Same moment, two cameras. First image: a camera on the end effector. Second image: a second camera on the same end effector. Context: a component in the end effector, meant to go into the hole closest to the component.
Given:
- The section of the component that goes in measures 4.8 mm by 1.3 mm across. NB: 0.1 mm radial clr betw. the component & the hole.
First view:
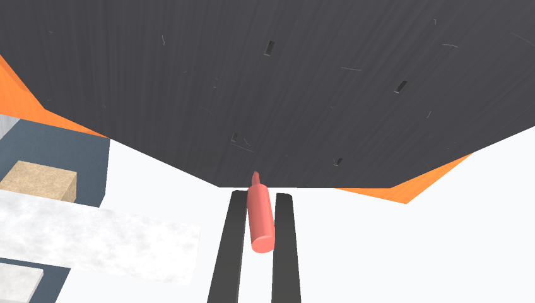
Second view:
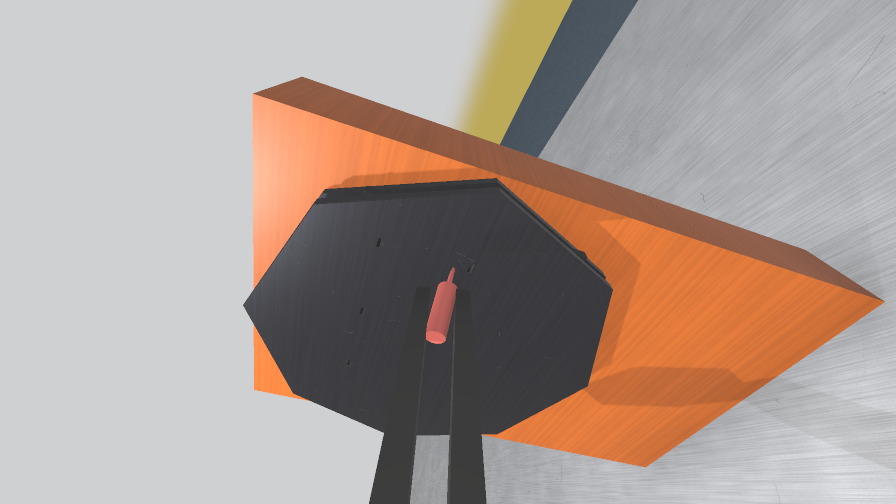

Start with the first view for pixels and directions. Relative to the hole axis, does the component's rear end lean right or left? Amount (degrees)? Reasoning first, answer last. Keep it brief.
Tip at [254, 174]
30 mm back along its center line: [263, 239]
If it were straight, that would be at [247, 250]
The difference has a component of 14.2 px right
At about 3.09 px/mm, that's 14.2 / 3.09 = 4.6 mm
Its rear end leans asin(4.6 / 30) = 9° that way, so its tip points left
=> Right, 9°

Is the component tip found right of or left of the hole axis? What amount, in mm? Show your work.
Tip at [254, 174], hole at [234, 137]
Gap along the axis ≈ 11.3 mm
Pushed straight in, it lands at [256, 150]
Its miss has a component of 23.4 px right
Scale that way ≈ 2.59 px/mm
Offset = 23.4 / 2.59 = 9.0 mm
=> Right, 9.0 mm

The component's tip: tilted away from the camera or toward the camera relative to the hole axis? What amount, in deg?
Away, 14°

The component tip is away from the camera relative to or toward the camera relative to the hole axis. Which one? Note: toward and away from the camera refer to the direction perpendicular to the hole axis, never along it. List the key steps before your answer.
The first view: tip at [254, 174], hole at [234, 137]
The second view: tip at [452, 269], hole at [470, 268]
Let g be the gap along the axis, d the offset away from the first view's camera, and s the offset to the right in the first view
s ≈ 9.0 mm
In the first view it looks 12.6 mm out along the axis: 0.79 g + 0.62 d - 0.02 s = 12.6
In the second view it looks 0.3 mm out along the axis: 0.6 g - 0.78 d - 0.17 s = 0.3
Solving: g = 11.2 mm, d = 6.3 mm
=> Away
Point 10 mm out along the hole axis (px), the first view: [231, 158]
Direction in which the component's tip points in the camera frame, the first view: [-0.12, -0.64, 0.76]
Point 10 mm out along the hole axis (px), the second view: [471, 282]
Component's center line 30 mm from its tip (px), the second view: [436, 332]
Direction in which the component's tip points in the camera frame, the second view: [0.21, -0.72, 0.66]
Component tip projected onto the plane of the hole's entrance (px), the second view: [452, 254]
